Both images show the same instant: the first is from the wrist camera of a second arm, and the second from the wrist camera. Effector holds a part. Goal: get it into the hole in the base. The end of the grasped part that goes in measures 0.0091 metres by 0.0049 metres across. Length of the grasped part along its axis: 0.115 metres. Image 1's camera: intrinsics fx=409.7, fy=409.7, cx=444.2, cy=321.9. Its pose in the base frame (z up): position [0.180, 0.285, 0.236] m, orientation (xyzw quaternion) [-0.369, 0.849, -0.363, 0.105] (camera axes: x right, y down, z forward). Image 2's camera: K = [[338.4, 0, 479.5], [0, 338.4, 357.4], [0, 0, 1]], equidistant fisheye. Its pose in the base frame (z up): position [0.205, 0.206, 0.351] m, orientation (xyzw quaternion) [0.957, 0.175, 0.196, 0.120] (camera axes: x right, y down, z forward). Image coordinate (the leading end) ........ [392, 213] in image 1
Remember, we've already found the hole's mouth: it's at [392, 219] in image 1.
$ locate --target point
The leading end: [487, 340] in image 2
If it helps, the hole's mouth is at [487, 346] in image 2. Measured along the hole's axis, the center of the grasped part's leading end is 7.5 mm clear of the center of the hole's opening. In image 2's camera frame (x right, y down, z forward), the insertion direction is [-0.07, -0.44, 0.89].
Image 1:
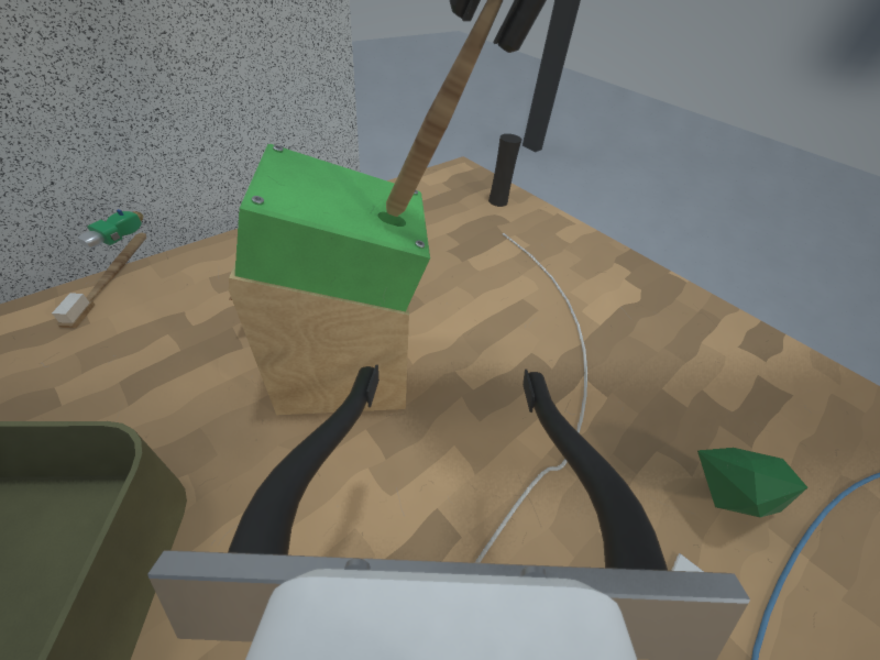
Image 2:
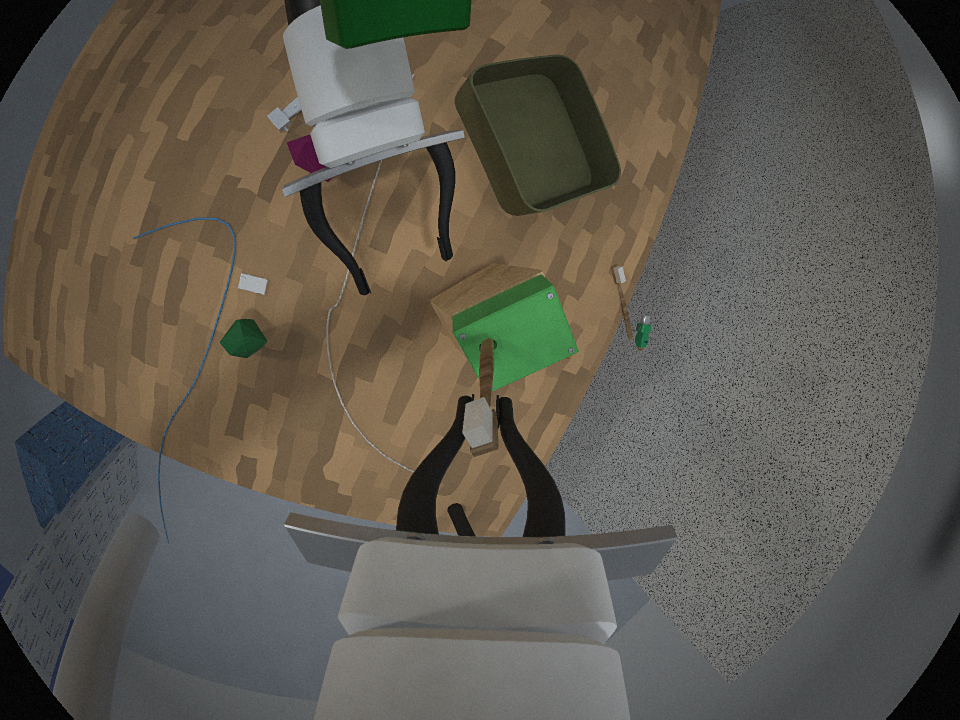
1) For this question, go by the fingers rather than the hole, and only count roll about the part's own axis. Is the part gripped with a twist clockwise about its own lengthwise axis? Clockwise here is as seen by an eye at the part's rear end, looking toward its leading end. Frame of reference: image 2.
no
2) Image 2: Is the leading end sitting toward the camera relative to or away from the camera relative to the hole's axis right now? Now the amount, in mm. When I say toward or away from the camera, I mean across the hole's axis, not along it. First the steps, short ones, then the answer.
Image 2: leading end at [487, 340], hole at [487, 346]
Image 1: leading end at [392, 213], hole at [392, 219]
Let g be the gap along the axis, d the offset away from image 2's camera, and s the offset to the right in image 2
s ≈ 0.5 mm
In image 2 it looks -4.1 mm out along the axis: 0.42 g + 0.91 d = -4.1
In image 1 it looks 2.4 mm out along the axis: 0.86 g + 0.5 d + 0.02 s = 2.4
Solving: g = 7.4 mm, d = -7.9 mm
Answer: toward, 7.9 mm
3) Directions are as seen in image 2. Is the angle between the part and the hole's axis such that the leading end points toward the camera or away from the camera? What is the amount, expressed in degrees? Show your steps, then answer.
If it were straight, the part would be seen about 24° from end-on
It's seen about 23° from end-on
Its rear end leans 24 - 23 = 1° toward the camera, so its leading end points away from the camera
Answer: away, 1°
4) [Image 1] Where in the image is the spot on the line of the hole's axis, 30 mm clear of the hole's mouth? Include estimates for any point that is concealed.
[413, 160]
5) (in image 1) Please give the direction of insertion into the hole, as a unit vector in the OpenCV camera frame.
[-0.38, 0.67, 0.64]
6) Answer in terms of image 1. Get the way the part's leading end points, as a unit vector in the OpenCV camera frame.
[-0.46, 0.61, 0.64]
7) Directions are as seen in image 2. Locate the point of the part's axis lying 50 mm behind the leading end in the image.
[486, 374]
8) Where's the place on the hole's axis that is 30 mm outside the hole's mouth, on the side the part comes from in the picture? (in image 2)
[492, 365]
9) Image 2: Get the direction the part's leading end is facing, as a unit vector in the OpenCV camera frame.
[0.03, -0.44, 0.90]
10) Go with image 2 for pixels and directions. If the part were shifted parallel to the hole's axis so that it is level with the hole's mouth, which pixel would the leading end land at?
[486, 336]
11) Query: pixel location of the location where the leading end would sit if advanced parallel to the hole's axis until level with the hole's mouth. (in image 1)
[387, 227]
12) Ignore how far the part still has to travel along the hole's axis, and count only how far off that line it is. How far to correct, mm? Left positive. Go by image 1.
-0.8 mm
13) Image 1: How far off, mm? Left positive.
0.8 mm
